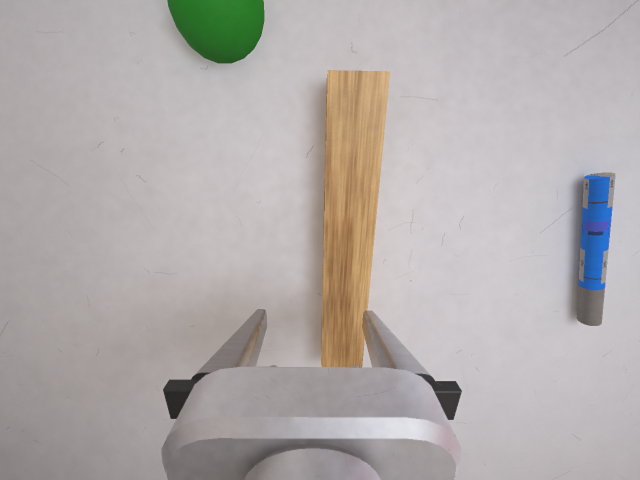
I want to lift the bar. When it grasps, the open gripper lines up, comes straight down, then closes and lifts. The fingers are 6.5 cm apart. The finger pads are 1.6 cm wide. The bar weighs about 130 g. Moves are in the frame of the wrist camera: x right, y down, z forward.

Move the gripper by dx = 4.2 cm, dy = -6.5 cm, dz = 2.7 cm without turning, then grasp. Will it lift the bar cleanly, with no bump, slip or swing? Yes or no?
No
